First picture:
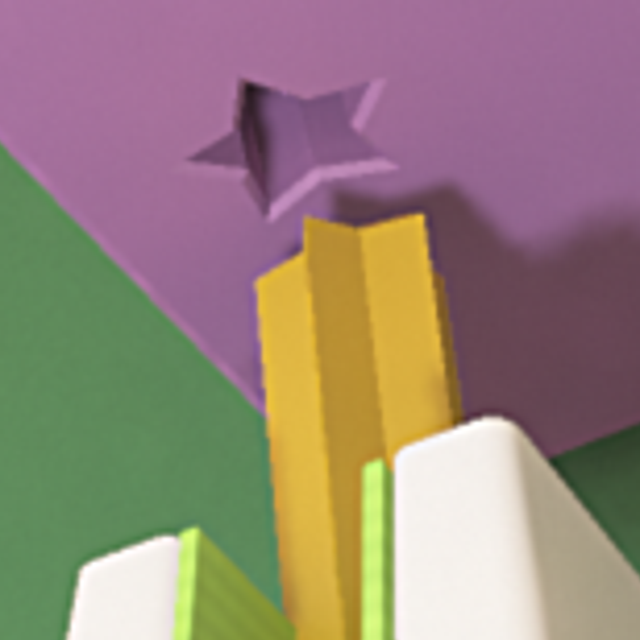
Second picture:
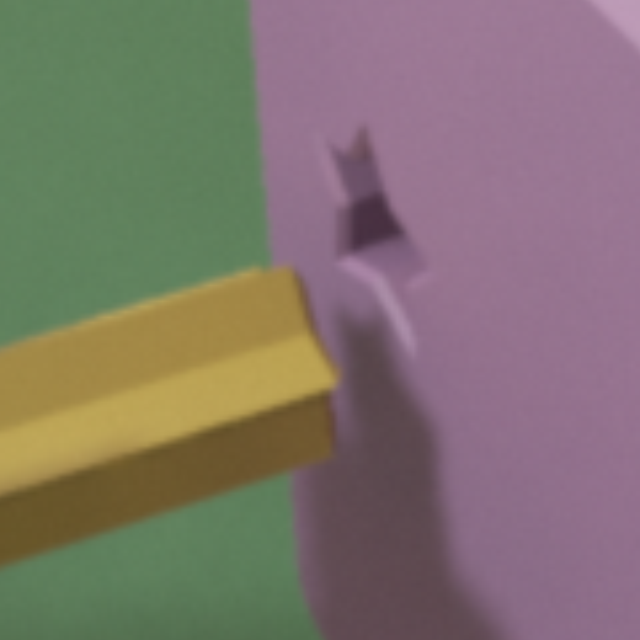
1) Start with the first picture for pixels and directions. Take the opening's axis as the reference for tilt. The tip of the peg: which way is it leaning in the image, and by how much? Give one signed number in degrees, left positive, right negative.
-6°

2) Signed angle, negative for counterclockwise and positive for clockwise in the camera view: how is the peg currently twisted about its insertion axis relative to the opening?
-7°

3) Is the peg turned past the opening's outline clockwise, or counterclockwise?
counterclockwise

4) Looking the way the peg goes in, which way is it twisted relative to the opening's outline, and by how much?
Counterclockwise, 7°

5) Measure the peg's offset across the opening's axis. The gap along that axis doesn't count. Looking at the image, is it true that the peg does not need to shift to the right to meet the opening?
Yes

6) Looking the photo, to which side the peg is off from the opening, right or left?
Right

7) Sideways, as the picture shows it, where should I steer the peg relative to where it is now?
Further left

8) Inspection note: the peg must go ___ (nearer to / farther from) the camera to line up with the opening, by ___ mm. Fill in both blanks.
Nearer to, 5.8 mm
